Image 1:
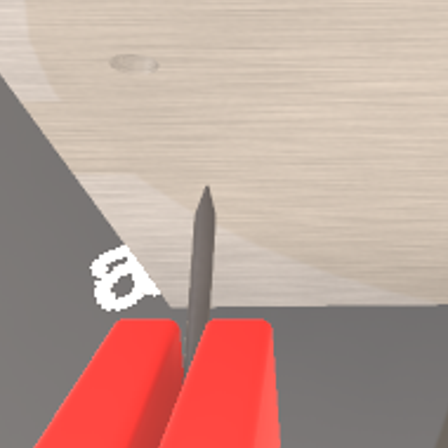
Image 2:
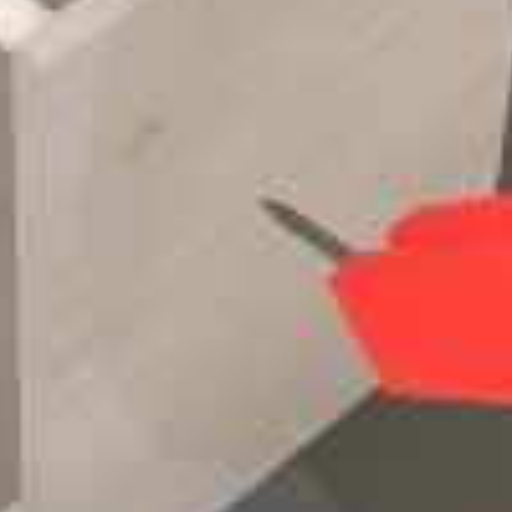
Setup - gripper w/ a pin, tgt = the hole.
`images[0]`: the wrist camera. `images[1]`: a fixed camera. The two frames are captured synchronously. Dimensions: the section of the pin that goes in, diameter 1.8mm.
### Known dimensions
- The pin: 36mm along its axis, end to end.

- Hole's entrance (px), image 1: [134, 64]
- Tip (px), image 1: [207, 185]
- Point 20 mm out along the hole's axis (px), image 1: [107, 292]
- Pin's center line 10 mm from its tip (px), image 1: [199, 298]
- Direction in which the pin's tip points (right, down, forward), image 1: [-0.03, -0.86, 0.51]
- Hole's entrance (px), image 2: [143, 141]
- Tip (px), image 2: [260, 199]
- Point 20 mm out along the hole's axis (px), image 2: [304, 265]
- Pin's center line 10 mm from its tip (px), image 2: [342, 255]
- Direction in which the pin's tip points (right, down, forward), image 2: [-0.72, -0.53, 0.46]
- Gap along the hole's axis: 9 mm
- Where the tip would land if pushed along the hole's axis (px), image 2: [189, 144]
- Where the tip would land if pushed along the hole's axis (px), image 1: [216, 88]

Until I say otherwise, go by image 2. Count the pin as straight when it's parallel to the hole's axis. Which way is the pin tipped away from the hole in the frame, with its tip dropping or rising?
dropping

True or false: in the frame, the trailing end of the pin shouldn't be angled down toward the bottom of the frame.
False

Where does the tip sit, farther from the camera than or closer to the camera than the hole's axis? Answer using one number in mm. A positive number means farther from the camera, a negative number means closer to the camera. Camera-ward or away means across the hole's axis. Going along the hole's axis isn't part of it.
8
